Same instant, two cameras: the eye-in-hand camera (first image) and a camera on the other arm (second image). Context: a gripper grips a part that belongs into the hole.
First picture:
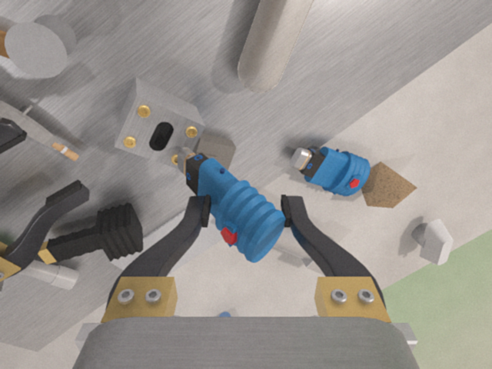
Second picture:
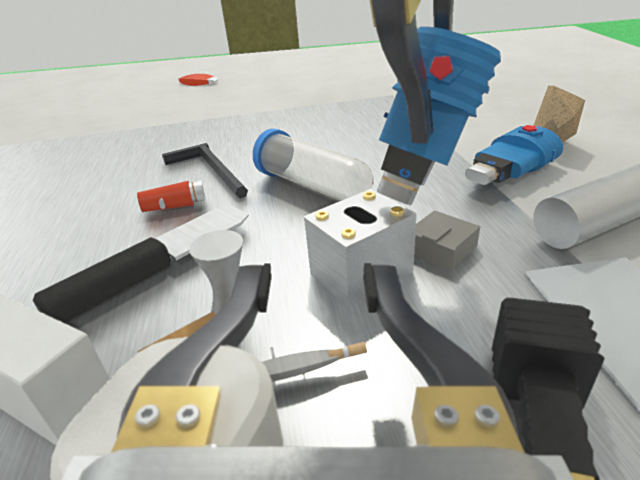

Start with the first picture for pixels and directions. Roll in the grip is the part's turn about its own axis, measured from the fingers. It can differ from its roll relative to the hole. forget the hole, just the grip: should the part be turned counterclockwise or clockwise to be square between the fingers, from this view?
counterclockwise

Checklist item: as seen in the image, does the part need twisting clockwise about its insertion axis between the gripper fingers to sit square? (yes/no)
No

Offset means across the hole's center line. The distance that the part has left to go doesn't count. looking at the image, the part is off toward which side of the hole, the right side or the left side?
the right side

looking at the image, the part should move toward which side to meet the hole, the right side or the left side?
the left side

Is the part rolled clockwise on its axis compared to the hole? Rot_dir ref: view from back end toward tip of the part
no

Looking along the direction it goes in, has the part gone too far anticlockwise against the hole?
Yes

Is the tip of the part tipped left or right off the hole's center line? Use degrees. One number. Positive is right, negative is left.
-25

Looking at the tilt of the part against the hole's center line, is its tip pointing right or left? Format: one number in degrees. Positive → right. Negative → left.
-25

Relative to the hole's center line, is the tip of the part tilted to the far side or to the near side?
near side

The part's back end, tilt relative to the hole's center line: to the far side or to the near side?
far side

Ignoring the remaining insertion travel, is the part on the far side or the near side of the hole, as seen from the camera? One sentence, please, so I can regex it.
It is on the far side.

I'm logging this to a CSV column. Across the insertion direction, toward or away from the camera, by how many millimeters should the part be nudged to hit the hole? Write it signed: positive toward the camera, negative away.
12.1
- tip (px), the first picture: (183, 158)
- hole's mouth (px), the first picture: (161, 136)
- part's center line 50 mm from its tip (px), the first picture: (248, 221)
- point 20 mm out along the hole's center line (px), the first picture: (164, 155)
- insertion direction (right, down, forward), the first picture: [-0.30, -0.55, 0.78]
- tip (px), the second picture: (393, 198)
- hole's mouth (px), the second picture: (360, 215)
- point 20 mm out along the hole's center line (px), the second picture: (358, 169)
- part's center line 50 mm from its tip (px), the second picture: (444, 75)
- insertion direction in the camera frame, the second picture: [0.07, 0.82, 0.57]
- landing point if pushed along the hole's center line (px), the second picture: (393, 208)
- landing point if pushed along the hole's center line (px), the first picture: (181, 154)

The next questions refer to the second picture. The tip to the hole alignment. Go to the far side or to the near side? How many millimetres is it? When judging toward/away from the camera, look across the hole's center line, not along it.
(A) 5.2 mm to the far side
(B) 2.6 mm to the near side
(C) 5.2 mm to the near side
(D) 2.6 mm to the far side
C

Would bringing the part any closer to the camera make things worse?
No

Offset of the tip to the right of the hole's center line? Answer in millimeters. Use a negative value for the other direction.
13.6

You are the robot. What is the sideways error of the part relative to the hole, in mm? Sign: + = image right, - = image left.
+13.6 mm

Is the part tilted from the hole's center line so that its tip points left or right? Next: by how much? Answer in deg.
left, 22°

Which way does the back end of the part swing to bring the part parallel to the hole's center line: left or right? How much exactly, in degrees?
left, 22°
